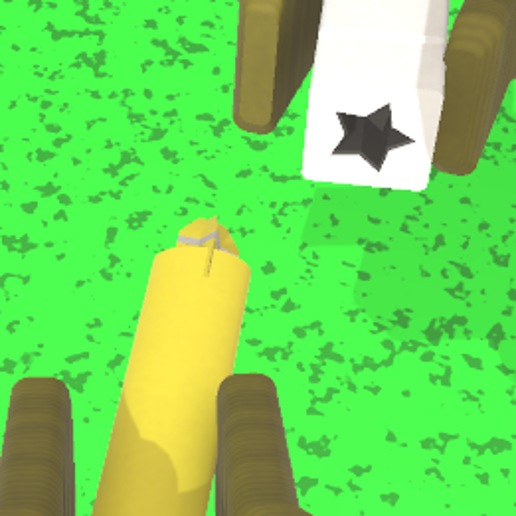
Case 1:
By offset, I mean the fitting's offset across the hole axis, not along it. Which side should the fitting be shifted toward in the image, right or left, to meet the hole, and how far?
Right, 11 mm
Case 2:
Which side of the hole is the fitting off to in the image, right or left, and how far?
Left, 11 mm
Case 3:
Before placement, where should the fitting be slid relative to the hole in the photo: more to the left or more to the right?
It should be slid more to the right.
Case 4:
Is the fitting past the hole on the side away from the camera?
Yes
